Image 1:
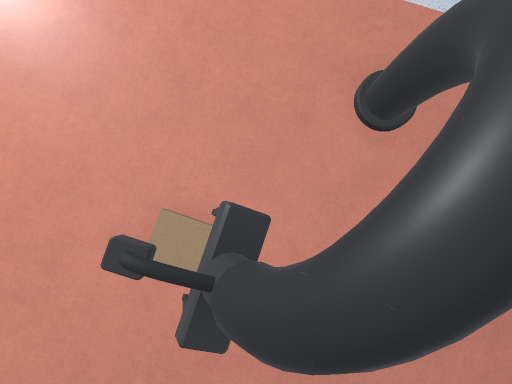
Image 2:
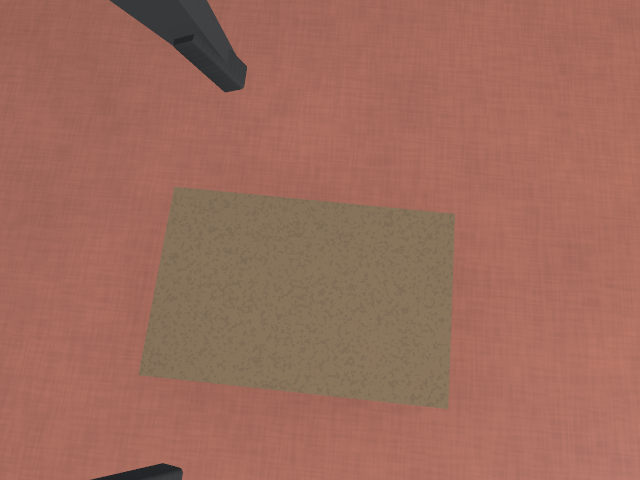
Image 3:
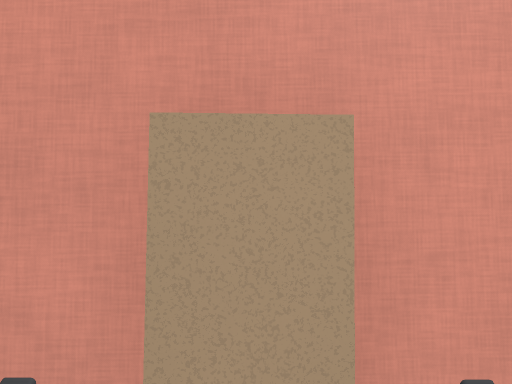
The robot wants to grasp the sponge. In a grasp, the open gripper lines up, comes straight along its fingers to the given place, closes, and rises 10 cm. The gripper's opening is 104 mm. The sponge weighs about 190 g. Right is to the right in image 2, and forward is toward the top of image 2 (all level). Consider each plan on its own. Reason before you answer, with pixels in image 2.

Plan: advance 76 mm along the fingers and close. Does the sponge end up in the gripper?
Open fingertips: (309, 432) and (334, 183)
Their height above the table: 7 mm
Way in: clear.
The fingers overlap it by 27 mm from their tips.
Width at the pads: 70 mm
Once gripped, the pads press on it head-on.
Weight: about 190 g
Center of mass: (304, 296)
The pads can hold that.
Answer: Yes

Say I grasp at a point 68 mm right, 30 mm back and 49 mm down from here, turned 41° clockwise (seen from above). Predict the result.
Open fingertips: (317, 473) and (516, 269)
Their height above the table: 27 mm
Way in: clear.
The fingers overlap it by 6 mm from their tips.
They meet a corner or a slope.
That's too steep for friction to hold.
Answer: It slips out as the fingers close.

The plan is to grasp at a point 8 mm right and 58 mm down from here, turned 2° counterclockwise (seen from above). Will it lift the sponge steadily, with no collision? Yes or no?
Open fingertips: (249, 426) and (274, 166)
Their height above the table: 18 mm
Way in: clear.
The fingers overlap it by 15 mm from their tips.
Width at the pads: 71 mm
Once gripped, the pads press on it head-on.
Weight: about 190 g
Center of mass: (304, 296)
The pads can hold that.
Answer: Yes

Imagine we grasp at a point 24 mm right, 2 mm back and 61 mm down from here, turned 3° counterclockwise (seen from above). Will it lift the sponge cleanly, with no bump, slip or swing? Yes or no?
Open fingertips: (294, 433) and (310, 173)
Their height above the table: 15 mm
Way in: clear.
The fingers overlap it by 18 mm from their tips.
Width at the pads: 71 mm
Once gripped, the pads press on it head-on.
Weight: about 190 g
Center of mass: (304, 296)
The pads can hold that.
Answer: Yes

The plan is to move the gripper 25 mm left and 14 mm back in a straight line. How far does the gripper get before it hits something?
Path of the gripper's tip: (206, 260) to (111, 310)
Height above the table: 76 mm to 76 mm
Nothing is in the way.
Answer: All the way
